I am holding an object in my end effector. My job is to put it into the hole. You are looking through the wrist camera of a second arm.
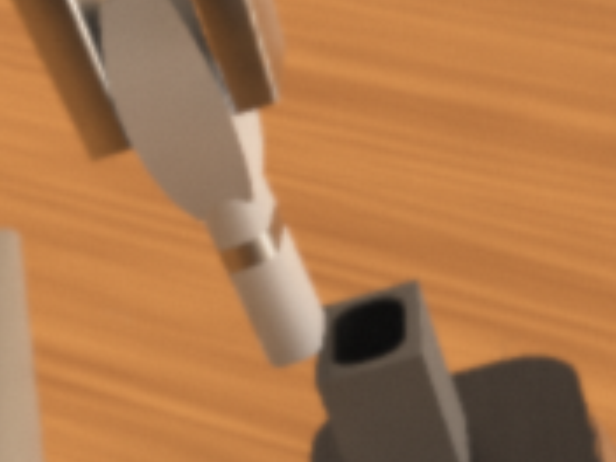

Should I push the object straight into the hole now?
Not yet. Tilt the object's rear end 3° right and 5° to the near side, pivoting on its tip. Shift the object 0.0066 m right. Then guide it straight in.

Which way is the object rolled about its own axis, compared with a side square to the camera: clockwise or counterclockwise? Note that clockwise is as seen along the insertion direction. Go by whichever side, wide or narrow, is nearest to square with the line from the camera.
Clockwise

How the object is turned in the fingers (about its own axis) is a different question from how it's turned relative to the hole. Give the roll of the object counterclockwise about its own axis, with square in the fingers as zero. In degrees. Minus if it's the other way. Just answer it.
0

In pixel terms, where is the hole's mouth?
(367, 329)

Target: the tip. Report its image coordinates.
(298, 341)

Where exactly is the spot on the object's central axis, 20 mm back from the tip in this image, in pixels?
(213, 153)

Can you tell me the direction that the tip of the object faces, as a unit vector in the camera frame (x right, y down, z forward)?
[0.41, 0.84, 0.35]

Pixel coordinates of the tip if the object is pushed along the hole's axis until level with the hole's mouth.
(302, 353)

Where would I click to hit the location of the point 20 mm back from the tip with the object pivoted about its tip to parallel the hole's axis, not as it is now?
(226, 154)
